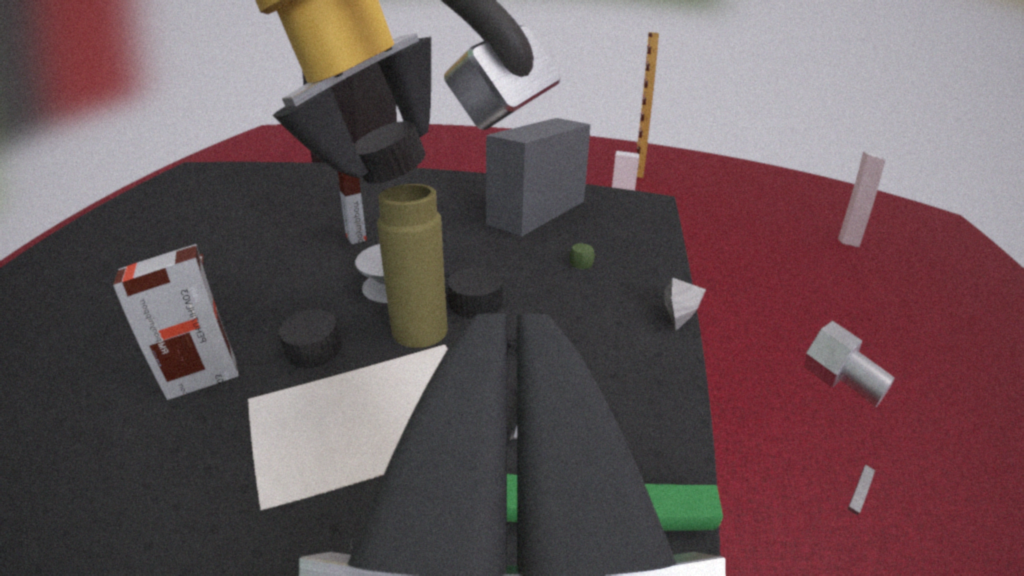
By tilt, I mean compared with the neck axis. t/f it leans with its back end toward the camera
true

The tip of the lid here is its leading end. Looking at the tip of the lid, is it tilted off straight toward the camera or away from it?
Away

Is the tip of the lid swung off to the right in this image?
Yes.

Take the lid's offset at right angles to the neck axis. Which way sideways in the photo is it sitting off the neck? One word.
left

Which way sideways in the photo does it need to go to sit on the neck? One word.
right

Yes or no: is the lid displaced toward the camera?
No
